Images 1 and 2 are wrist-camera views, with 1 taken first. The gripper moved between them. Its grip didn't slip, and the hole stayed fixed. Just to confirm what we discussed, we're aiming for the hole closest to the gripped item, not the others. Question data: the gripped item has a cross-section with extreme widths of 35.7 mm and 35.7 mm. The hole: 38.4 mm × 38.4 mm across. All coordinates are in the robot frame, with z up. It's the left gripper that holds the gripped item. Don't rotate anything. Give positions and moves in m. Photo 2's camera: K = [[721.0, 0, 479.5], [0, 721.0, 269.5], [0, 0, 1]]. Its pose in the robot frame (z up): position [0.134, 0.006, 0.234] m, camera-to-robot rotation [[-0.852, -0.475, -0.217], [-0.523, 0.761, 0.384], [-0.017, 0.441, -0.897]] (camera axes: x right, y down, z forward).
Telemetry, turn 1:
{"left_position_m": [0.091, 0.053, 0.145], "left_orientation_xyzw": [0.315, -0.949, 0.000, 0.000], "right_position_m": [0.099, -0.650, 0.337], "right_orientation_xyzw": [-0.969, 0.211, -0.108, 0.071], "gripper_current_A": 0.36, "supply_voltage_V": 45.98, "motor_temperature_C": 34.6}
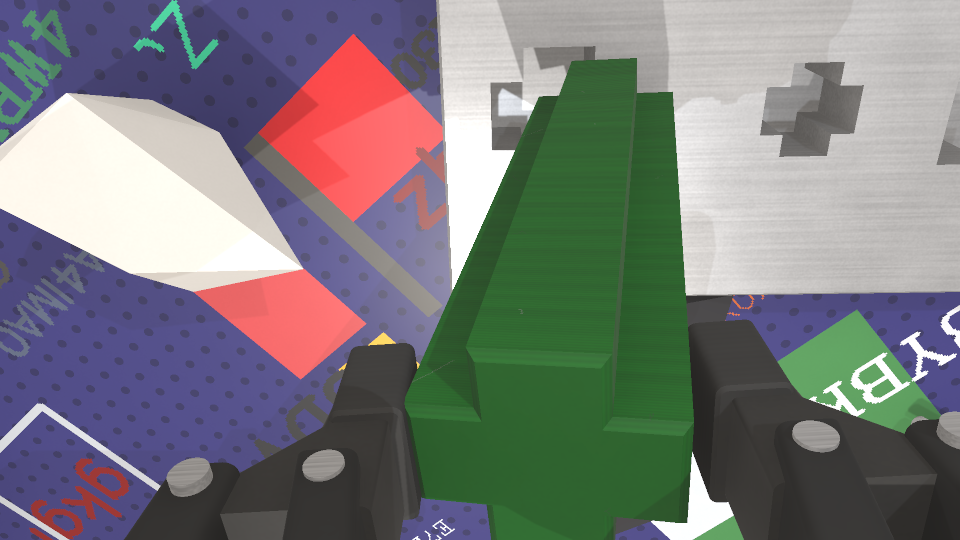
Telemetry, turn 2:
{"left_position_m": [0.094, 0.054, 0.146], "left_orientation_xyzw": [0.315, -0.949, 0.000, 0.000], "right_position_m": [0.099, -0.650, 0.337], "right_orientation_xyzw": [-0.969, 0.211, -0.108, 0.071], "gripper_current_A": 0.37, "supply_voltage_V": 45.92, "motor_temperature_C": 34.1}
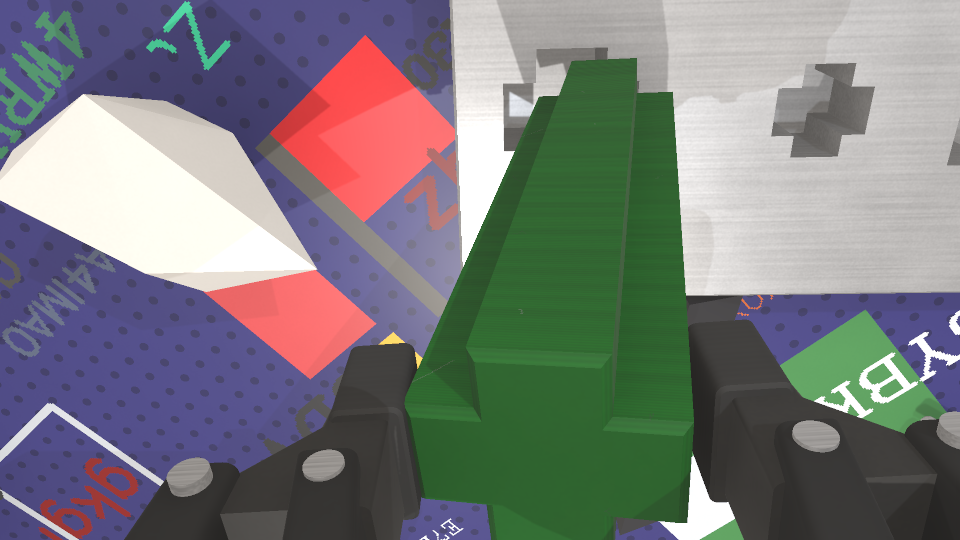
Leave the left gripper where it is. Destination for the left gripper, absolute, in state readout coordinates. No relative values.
[0.094, 0.054, 0.146]
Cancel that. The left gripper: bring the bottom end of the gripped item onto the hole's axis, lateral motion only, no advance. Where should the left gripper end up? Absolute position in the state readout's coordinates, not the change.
[0.101, 0.059, 0.146]
